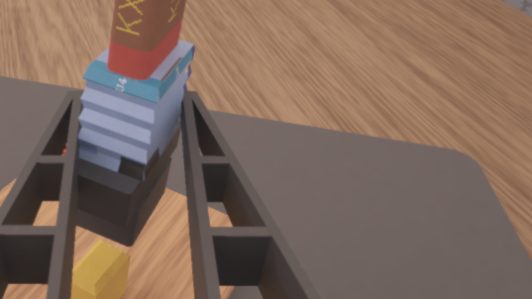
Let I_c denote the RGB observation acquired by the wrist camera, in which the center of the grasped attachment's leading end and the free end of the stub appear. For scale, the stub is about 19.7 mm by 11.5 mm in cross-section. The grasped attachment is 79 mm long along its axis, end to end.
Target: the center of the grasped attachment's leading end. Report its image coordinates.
(119, 206)

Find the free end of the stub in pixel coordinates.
(98, 262)

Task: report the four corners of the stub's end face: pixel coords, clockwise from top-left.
(101, 241), (122, 251), (94, 284), (73, 272)

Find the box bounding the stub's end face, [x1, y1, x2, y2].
[73, 241, 122, 284]

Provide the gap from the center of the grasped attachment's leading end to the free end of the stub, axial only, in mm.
22

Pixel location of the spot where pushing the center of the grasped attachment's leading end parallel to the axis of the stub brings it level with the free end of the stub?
(113, 260)

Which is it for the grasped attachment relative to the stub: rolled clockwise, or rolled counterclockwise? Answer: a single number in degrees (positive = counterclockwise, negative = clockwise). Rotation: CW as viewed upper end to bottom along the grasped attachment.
8

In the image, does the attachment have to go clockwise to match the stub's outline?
Yes.

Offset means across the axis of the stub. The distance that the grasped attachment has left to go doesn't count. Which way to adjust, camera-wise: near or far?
Near.

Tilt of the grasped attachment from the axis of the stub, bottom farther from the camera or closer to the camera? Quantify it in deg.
1 degree farther

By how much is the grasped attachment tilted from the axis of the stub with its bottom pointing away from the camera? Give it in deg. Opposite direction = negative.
1

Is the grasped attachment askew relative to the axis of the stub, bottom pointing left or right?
Left

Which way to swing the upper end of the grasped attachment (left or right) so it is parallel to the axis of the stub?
Left

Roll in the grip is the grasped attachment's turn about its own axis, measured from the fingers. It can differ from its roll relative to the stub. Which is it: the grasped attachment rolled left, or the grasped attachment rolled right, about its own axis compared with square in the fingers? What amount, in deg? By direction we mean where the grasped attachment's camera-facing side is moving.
23 degrees left
